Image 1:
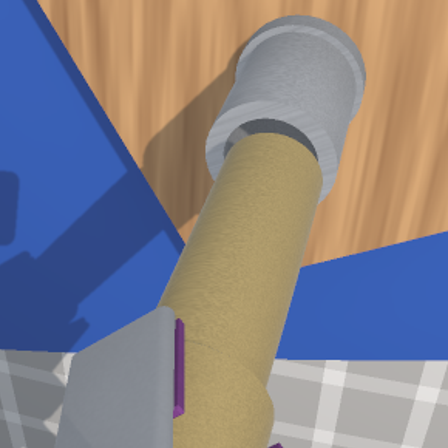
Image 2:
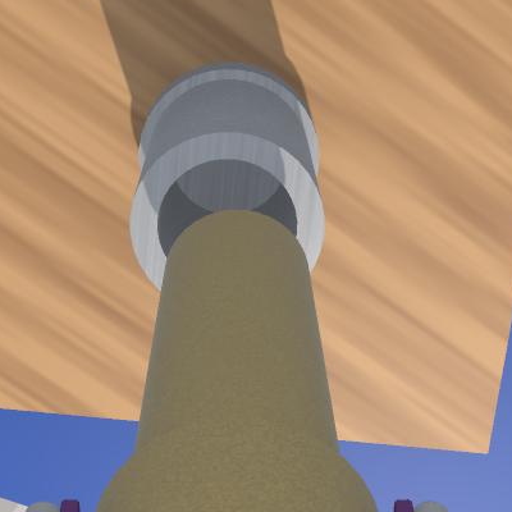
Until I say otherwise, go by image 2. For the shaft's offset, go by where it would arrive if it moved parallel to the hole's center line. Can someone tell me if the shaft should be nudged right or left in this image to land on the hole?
It should be nudged left.
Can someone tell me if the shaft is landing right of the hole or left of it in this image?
It's landing right of it.
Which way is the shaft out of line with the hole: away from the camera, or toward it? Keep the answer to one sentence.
It is out of line away from the camera.
